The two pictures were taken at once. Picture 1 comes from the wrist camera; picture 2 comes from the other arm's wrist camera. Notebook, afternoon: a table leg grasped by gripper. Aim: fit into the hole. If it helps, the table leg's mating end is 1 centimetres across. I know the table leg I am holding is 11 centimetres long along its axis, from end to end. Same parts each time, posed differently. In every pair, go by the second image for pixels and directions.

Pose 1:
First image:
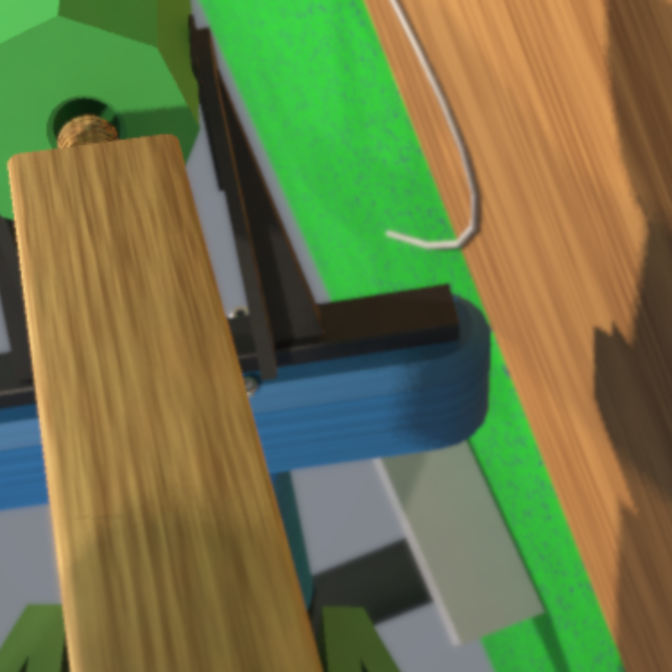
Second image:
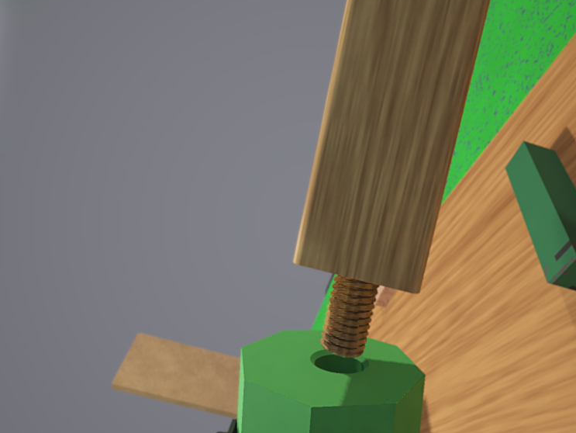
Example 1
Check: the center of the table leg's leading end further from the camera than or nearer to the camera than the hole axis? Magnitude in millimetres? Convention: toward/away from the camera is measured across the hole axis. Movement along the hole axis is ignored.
0 mm

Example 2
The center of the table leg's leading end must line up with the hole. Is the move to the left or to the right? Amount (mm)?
0 mm
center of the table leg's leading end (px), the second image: (341, 347)
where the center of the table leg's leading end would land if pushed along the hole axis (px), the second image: (340, 360)

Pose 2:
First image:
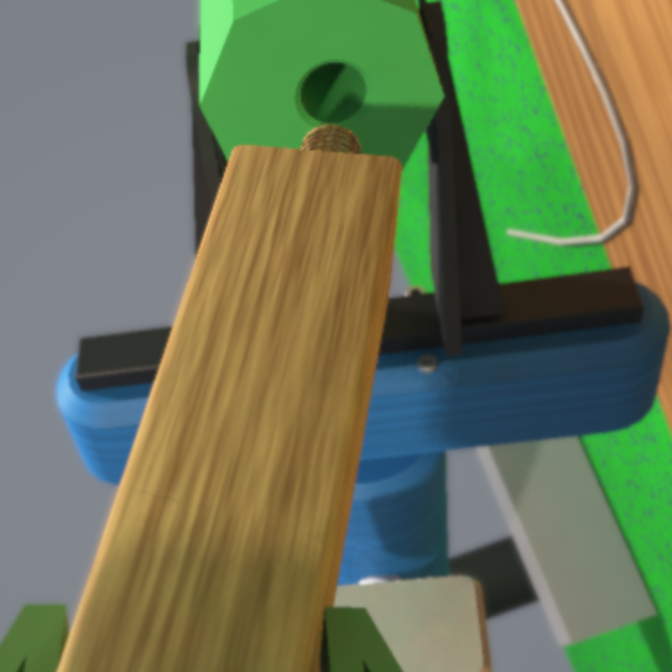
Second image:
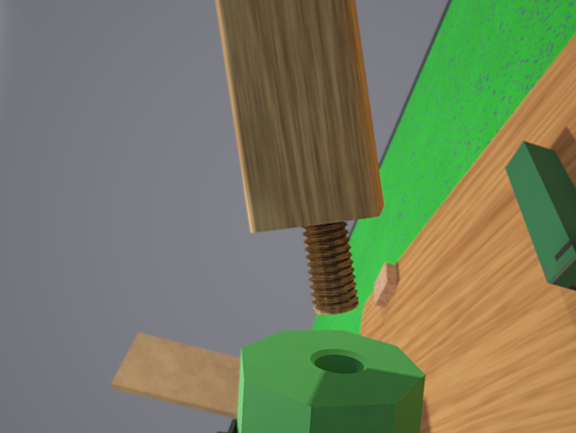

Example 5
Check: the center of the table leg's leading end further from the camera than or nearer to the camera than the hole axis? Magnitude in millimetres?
nearer, 2 mm

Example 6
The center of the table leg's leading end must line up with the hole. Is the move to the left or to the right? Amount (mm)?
right, 2 mm
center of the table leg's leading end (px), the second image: (336, 307)
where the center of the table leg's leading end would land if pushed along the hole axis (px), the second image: (332, 364)

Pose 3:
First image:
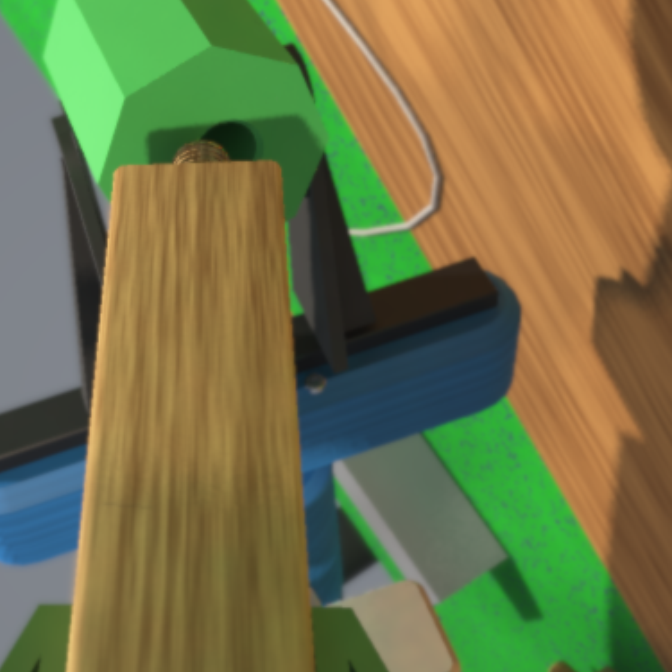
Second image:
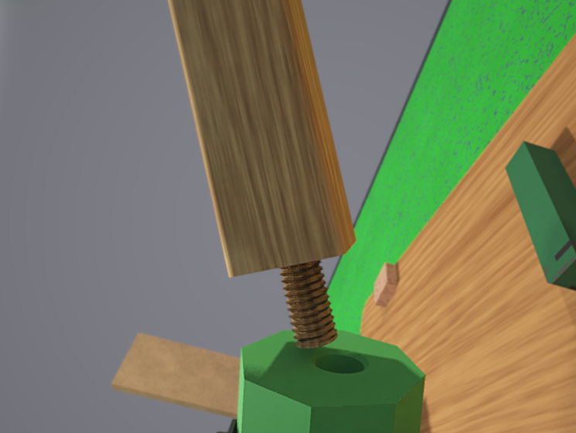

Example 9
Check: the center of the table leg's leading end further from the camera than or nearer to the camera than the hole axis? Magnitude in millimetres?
further, 2 mm

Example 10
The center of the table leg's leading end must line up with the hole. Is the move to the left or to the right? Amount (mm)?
right, 5 mm
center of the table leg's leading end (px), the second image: (317, 341)
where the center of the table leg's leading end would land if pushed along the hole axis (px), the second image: (316, 355)

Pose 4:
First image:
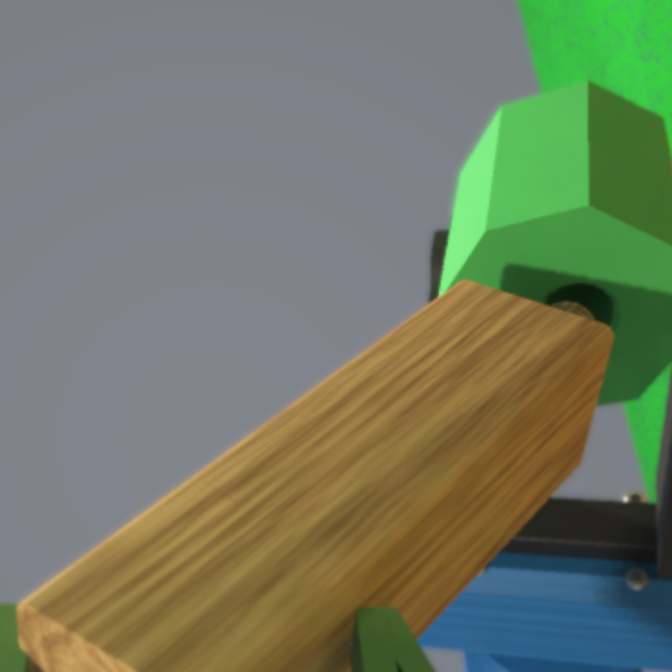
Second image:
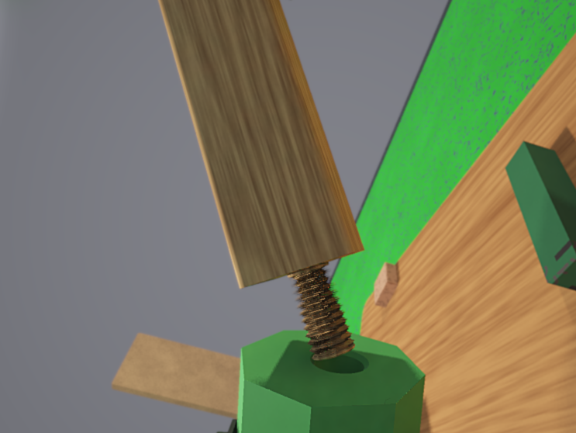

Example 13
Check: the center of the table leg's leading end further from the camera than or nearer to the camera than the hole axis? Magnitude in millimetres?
nearer, 1 mm

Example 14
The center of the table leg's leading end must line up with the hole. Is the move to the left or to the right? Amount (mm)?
right, 1 mm
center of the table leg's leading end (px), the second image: (334, 353)
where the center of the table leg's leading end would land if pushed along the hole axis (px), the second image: (333, 362)

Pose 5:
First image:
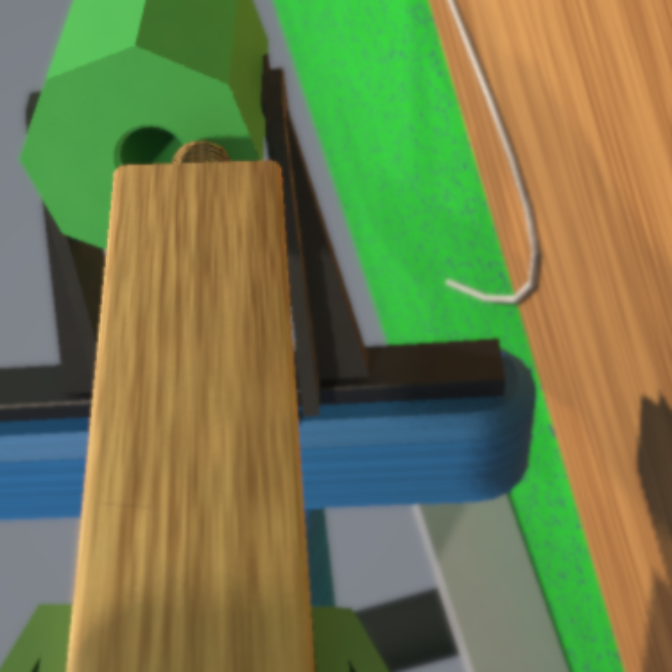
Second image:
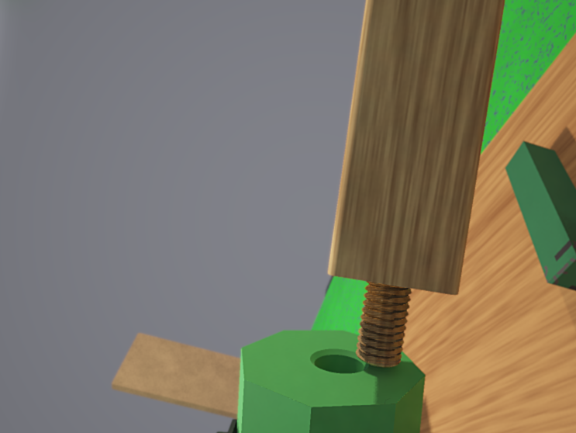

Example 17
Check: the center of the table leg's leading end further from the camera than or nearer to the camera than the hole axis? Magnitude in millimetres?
0 mm

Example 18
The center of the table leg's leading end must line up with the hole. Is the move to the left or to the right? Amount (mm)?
left, 8 mm
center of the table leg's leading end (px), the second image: (378, 357)
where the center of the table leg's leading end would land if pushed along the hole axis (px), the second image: (377, 365)
